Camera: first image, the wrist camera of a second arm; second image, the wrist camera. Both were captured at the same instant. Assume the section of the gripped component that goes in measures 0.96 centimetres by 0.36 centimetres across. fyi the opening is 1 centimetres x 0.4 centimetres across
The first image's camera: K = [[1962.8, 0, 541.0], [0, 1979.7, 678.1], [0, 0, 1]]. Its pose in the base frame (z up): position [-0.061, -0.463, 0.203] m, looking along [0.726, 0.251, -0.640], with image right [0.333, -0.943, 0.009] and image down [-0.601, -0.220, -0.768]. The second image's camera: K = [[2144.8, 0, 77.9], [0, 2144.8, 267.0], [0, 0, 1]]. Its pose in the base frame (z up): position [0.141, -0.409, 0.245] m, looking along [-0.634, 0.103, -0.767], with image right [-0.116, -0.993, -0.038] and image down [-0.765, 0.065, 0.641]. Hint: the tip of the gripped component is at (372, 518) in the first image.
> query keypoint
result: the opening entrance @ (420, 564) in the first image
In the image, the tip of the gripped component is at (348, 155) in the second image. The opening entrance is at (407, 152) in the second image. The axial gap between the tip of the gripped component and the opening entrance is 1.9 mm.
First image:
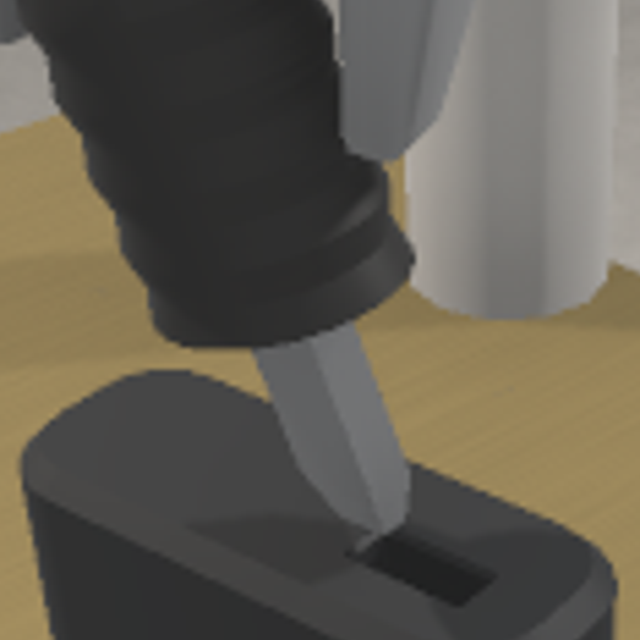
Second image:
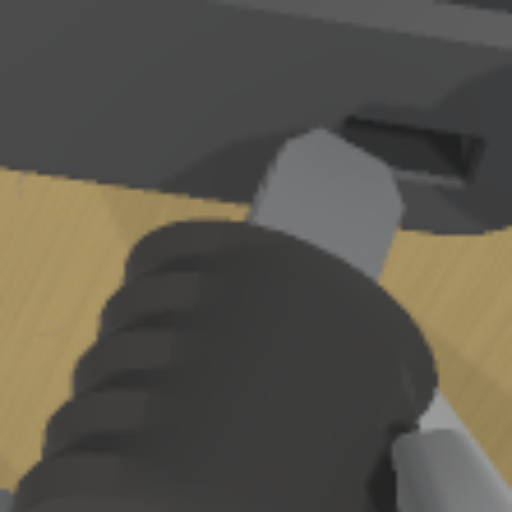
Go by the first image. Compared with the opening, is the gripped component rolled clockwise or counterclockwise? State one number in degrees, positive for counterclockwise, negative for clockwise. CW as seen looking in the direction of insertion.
-14

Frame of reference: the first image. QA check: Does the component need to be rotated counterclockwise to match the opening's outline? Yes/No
Yes

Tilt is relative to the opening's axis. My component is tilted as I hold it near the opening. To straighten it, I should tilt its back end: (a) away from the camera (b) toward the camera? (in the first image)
b
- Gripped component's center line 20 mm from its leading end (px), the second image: (274, 341)
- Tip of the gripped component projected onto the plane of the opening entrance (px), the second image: (346, 139)

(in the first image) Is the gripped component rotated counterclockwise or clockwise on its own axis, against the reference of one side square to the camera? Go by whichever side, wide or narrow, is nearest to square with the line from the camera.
Counterclockwise
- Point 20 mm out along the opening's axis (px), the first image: (411, 318)
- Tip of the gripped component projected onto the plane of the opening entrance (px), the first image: (373, 540)
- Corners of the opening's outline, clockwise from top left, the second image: (347, 120), (480, 141), (465, 183), (334, 163)
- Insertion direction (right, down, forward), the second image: [0.04, -0.64, 0.77]

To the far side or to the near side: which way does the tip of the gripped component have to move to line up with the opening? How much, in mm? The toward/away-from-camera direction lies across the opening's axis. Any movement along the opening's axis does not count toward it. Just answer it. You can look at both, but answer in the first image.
3 mm to the near side
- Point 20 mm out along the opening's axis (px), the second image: (431, 333)
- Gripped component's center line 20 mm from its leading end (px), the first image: (275, 270)

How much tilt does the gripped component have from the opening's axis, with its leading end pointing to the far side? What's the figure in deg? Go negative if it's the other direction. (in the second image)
0
